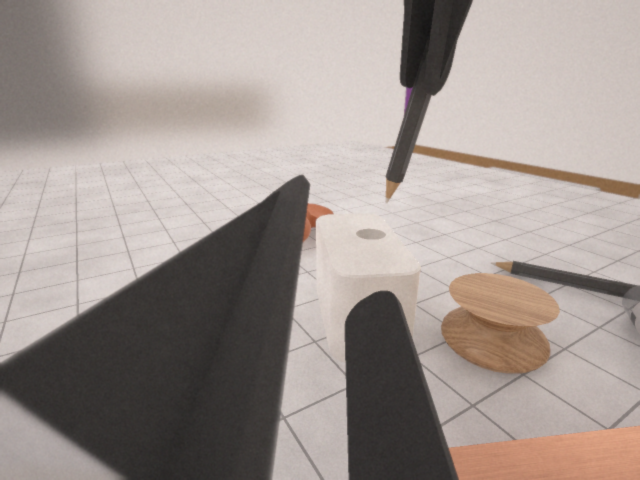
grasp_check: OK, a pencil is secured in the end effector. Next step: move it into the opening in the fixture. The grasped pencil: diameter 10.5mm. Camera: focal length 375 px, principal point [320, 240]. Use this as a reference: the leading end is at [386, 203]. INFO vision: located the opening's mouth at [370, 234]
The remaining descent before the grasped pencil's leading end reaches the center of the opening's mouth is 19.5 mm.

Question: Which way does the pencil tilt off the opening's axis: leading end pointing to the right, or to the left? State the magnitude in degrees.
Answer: left, 12.4°
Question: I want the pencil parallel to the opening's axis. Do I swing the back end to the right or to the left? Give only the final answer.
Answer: left
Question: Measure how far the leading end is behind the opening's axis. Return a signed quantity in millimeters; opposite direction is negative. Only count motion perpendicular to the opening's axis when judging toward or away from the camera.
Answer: 2.0
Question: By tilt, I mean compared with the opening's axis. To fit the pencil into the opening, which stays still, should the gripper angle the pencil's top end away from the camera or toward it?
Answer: Angle the top end 7.3 degrees away from the camera.
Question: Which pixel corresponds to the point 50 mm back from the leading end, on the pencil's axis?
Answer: [413, 118]
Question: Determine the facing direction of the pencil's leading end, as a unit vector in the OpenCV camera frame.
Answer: [-0.19, 0.83, 0.52]
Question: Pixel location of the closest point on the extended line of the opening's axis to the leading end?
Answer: [372, 203]
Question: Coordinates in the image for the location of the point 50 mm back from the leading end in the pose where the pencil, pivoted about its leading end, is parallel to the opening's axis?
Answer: [392, 114]
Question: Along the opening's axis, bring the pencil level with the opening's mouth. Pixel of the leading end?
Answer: [384, 233]
